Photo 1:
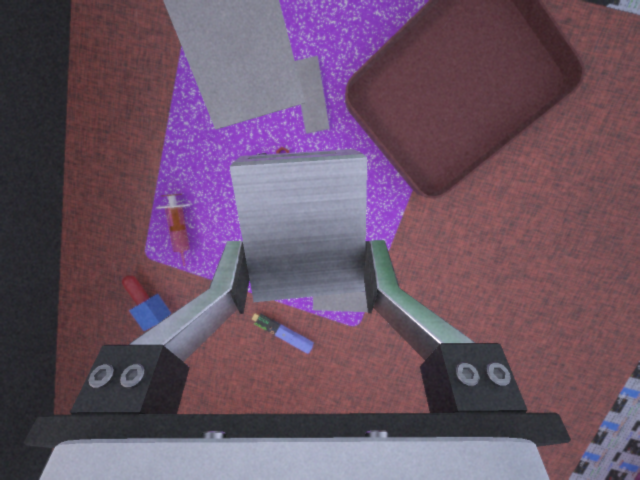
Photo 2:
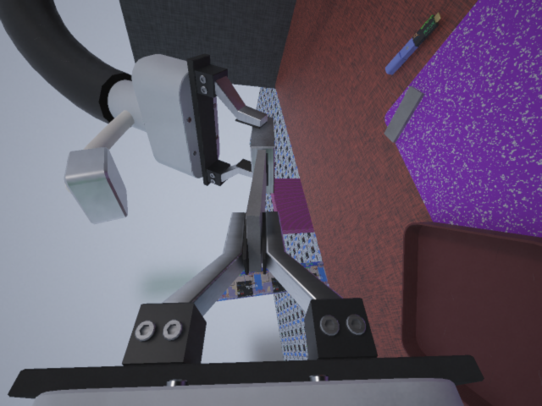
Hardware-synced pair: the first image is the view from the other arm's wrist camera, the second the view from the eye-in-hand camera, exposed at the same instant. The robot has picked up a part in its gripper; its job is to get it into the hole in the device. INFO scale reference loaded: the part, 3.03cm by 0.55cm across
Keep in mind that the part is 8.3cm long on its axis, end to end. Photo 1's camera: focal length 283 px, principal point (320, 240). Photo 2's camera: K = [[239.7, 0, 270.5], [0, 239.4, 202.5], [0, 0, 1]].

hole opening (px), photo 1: (292, 155)
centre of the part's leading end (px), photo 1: (261, 116)
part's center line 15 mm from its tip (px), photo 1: (244, 64)
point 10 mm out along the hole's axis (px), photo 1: (289, 124)
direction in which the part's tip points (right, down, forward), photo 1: [0.26, 0.86, 0.43]
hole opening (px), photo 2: (264, 170)
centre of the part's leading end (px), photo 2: (262, 170)
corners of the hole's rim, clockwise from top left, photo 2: (259, 152), (268, 152), (268, 185), (260, 185)
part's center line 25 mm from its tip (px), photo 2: (260, 185)
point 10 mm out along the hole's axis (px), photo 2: (264, 177)
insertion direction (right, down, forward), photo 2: [-0.02, -0.67, 0.74]
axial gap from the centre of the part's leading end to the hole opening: 13.1 mm
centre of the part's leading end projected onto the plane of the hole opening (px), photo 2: (262, 160)
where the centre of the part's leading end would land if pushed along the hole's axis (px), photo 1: (266, 157)
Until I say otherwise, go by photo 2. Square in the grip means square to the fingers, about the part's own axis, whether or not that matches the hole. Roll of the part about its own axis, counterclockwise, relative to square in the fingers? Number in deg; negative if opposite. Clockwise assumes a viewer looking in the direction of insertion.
0
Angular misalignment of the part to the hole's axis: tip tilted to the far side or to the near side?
far side
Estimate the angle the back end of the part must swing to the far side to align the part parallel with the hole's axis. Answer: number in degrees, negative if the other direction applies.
12
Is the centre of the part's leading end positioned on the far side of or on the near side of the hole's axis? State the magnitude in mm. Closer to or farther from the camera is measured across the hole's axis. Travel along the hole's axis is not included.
9.1 mm to the near side
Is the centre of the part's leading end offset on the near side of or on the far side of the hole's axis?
near side
